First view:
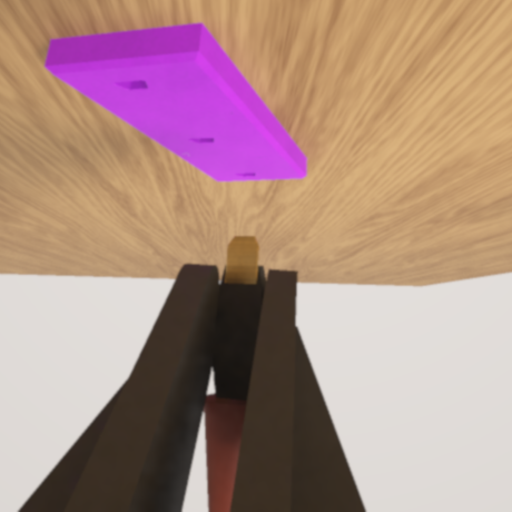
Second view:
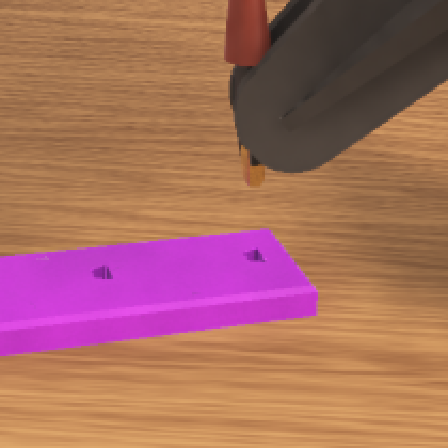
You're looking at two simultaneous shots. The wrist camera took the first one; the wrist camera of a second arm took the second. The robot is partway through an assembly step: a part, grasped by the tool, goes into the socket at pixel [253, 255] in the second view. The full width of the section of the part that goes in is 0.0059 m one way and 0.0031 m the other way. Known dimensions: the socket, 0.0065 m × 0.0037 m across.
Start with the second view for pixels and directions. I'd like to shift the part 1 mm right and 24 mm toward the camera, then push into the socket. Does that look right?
Not yet. That move goes the wrong way. Swing the part's rear end 4.0° right, pivoting on its tip. Roll it 2.5° clockwise, as seen from its rear end. Move the part 1 mm right and 24 mm away from the camera. Then push it straight in.
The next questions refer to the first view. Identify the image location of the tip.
(246, 236)
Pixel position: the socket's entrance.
(133, 85)
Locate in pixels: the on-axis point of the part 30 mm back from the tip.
(234, 431)
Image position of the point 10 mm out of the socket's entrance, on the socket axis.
(125, 134)
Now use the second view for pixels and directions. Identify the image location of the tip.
(252, 183)
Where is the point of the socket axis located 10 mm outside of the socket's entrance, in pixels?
(255, 214)
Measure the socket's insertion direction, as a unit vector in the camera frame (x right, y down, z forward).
[-0.06, 0.89, 0.46]
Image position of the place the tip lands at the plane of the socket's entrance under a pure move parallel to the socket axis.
(247, 307)
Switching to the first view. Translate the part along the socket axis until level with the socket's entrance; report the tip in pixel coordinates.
(255, 95)
